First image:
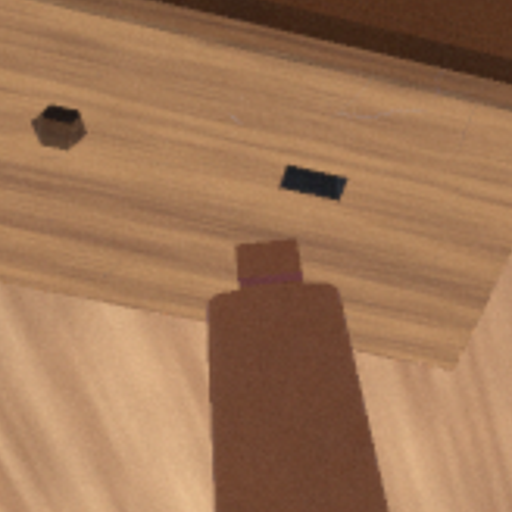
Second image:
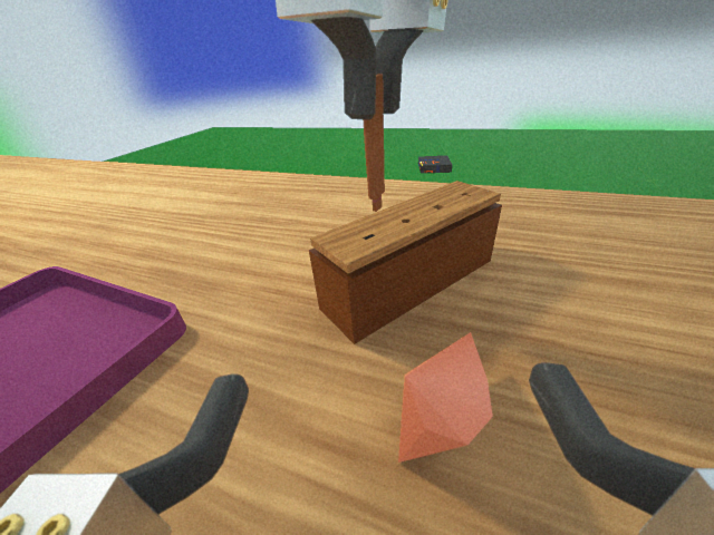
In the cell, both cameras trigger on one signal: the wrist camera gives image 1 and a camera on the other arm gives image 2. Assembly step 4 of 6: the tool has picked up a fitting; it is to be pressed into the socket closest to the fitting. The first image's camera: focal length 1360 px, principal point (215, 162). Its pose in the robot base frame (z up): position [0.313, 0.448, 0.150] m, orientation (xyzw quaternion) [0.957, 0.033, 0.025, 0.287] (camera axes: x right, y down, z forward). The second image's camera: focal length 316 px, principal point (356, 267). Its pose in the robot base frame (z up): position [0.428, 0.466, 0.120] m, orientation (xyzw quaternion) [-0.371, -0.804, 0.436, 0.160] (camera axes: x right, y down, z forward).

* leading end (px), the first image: (266, 250)
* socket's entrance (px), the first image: (313, 182)
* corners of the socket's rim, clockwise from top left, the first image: (287, 164), (348, 177), (339, 201), (278, 188)
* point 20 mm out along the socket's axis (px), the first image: (335, 323)
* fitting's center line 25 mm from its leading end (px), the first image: (295, 470)
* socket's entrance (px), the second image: (369, 236)
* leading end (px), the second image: (377, 209)
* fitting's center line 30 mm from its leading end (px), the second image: (374, 140)
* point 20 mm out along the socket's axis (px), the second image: (366, 196)
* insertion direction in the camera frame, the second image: [0.07, 0.82, 0.57]
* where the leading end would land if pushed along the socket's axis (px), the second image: (378, 233)
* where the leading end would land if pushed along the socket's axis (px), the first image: (258, 168)

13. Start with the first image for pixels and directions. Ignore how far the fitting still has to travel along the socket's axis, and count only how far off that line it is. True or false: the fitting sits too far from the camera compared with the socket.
False

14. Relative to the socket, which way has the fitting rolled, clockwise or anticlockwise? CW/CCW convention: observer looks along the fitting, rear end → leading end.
anticlockwise

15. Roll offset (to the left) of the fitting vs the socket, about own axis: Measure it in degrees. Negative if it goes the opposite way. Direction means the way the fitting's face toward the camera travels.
21

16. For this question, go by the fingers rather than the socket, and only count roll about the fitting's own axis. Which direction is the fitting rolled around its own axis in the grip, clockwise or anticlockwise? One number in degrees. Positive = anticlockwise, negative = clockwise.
0

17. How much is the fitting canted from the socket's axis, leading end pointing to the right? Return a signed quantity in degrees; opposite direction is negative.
-1

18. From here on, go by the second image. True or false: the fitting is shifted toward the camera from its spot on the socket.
False

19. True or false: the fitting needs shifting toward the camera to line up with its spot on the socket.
True
